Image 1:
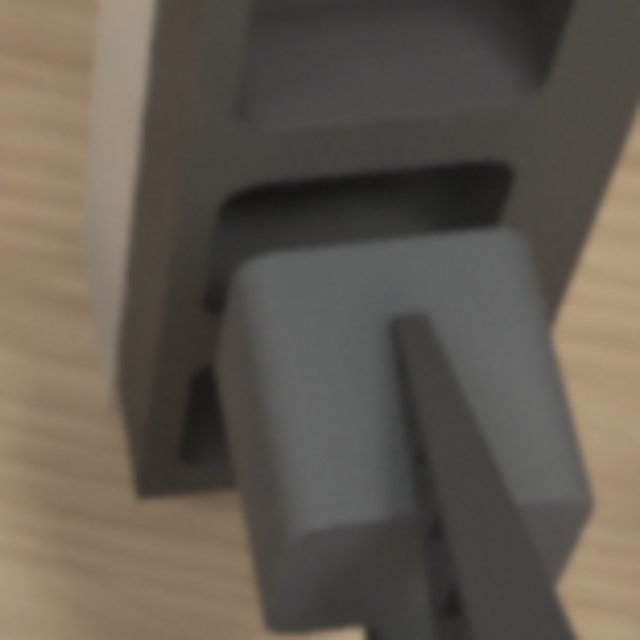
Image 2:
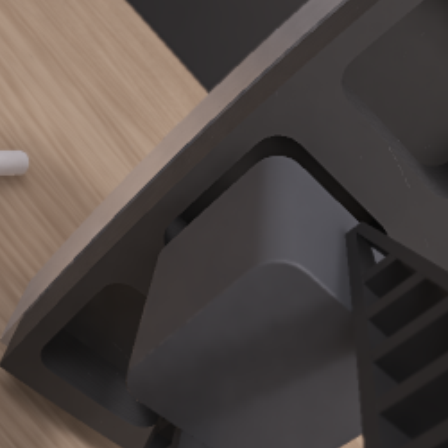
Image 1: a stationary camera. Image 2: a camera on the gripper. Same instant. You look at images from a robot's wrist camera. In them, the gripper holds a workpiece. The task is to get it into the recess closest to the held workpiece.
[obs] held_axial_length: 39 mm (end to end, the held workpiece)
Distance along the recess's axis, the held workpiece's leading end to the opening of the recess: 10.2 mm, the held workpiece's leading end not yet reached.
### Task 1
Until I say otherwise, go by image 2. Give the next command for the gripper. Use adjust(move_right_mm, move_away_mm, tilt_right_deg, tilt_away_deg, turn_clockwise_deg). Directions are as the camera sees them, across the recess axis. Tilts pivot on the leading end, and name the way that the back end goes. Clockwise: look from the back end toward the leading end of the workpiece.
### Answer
adjust(0.2, 0.2, 0, 0, 0)
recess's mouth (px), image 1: (354, 241)
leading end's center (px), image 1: (367, 306)
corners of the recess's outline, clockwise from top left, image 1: (221, 186), (523, 155), (477, 291), (199, 321)
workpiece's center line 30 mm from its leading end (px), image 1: (411, 507)
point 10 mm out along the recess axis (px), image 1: (368, 305)
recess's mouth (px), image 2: (276, 241)
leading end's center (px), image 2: (275, 264)
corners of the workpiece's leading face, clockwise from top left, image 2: (146, 262), (278, 143), (404, 267), (273, 361)
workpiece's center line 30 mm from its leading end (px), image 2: (275, 354)
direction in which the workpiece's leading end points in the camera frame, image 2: [0.00, -0.57, 0.82]
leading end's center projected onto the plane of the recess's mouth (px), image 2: (275, 241)
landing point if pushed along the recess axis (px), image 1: (353, 241)
